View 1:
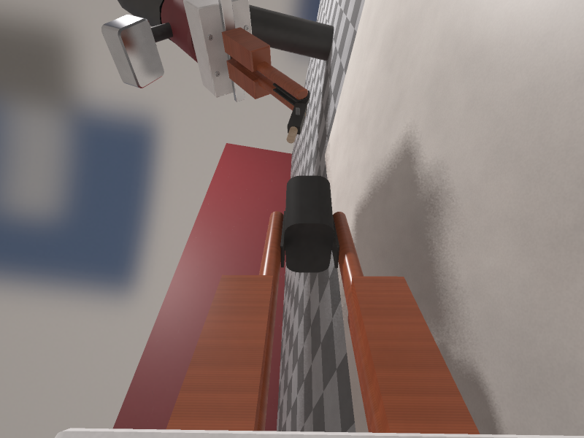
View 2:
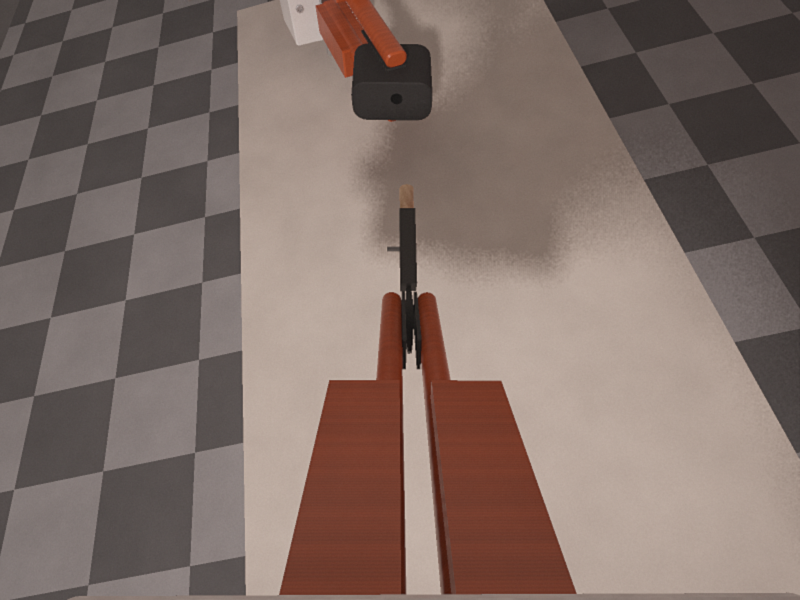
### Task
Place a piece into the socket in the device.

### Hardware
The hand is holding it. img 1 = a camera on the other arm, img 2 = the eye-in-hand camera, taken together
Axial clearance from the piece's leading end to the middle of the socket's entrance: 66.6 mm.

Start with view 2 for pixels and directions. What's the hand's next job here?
Swing the piece's tail end 10 degrees toward the viewer, pivoting on its tip. Shift the piece 5 mm to the left and 9 mm away from the viewer. Then slide it straight in.
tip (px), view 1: (290, 139)
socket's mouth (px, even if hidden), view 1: (303, 206)
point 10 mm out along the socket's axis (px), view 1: (303, 193)
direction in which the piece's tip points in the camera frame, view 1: [-0.18, 0.75, -0.63]
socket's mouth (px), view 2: (396, 99)
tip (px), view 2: (406, 187)
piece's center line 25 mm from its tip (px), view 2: (407, 242)
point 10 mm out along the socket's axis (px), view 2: (396, 112)
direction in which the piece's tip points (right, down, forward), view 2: [-0.02, -0.96, 0.29]
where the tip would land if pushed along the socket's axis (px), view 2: (405, 83)
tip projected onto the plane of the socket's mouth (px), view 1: (288, 211)

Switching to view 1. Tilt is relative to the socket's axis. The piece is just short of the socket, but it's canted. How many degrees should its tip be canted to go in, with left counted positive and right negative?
-10°
